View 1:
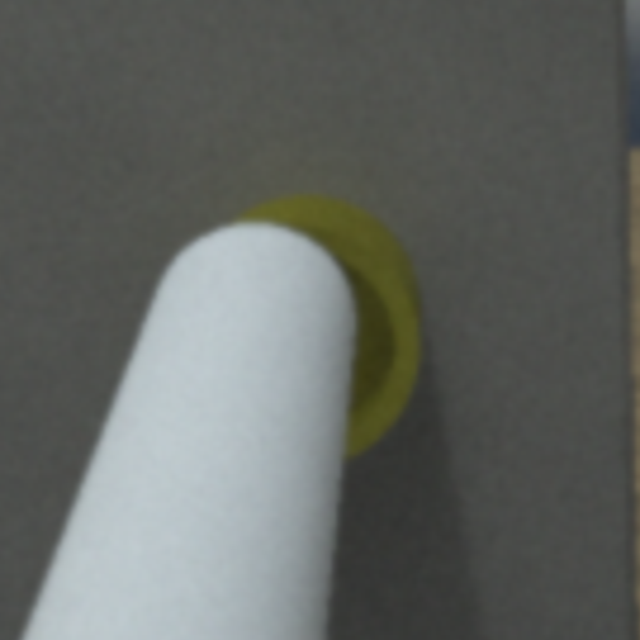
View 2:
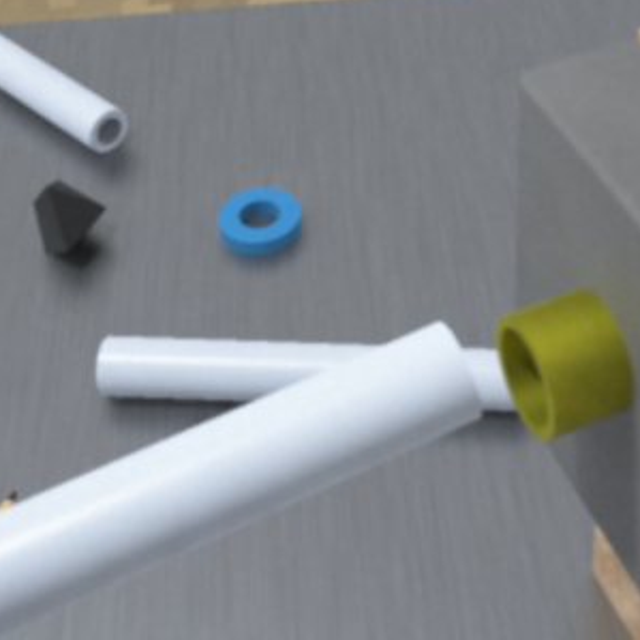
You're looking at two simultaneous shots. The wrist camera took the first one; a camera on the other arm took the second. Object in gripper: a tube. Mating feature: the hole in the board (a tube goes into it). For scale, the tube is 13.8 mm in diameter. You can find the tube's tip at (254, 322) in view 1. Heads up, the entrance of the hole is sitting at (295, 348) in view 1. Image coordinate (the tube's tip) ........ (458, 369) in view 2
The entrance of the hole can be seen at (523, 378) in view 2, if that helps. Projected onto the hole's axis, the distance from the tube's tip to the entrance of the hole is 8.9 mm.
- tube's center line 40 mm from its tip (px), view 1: (191, 587)
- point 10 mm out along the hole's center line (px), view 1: (284, 384)
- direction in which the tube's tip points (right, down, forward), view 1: [-0.04, -0.12, 0.99]
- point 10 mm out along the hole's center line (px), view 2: (458, 403)
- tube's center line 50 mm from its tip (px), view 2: (98, 529)
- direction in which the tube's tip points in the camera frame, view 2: [0.90, -0.35, 0.27]
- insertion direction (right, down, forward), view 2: [0.91, -0.27, 0.33]
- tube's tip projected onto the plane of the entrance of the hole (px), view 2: (517, 348)
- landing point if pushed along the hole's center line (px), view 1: (265, 294)
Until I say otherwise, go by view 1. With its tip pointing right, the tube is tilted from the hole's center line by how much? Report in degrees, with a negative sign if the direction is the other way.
-1
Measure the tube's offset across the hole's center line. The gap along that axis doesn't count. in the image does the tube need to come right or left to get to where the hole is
right
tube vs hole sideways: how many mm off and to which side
2.2 mm, left
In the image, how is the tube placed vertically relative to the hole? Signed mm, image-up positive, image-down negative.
+4.0 mm
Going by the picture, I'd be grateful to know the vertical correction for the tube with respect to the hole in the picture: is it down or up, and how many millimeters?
Down, 4.0 mm
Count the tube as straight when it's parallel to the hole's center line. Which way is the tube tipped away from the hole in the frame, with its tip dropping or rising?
rising
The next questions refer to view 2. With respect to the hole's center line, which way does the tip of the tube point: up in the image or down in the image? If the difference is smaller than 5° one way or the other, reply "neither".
neither
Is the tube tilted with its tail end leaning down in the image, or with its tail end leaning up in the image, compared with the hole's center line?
down
